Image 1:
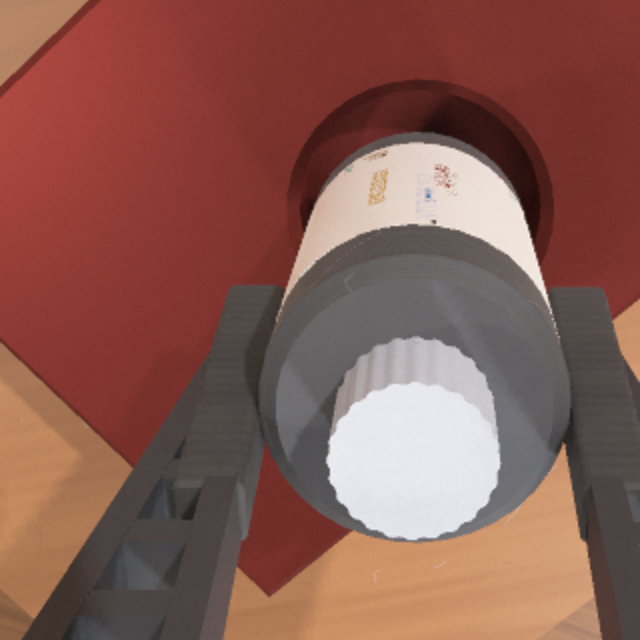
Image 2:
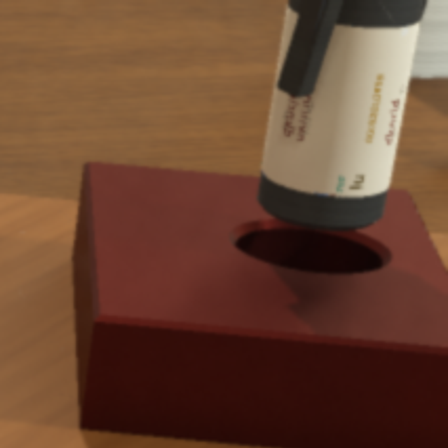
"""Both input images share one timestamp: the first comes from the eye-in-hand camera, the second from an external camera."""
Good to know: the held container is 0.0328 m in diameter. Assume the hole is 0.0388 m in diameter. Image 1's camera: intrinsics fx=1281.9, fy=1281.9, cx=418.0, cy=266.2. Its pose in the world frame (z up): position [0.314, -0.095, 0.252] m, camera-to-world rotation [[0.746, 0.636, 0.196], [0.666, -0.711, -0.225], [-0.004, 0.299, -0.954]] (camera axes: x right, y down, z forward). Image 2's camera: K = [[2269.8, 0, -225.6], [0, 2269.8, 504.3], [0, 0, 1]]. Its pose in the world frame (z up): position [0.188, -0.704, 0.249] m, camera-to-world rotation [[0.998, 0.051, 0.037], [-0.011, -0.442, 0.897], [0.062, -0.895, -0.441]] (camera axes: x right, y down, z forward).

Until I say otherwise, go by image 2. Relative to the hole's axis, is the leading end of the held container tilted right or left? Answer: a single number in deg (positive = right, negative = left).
0
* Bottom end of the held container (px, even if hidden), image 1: (417, 235)
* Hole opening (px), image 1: (420, 212)
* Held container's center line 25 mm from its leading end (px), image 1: (416, 286)
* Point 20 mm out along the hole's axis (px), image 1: (419, 248)
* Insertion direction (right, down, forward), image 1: [0.00, -0.30, 0.95]
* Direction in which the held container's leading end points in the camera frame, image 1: [0.00, -0.30, 0.96]
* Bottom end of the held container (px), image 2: (318, 212)
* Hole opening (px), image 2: (310, 245)
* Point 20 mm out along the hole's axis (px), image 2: (322, 173)
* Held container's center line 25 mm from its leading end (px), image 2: (334, 120)
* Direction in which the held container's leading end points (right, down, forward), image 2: [-0.06, 0.90, 0.44]
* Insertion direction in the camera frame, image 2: [-0.06, 0.90, 0.44]
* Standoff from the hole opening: 9.5 mm
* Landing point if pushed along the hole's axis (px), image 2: (312, 247)
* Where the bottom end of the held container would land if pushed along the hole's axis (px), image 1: (418, 218)
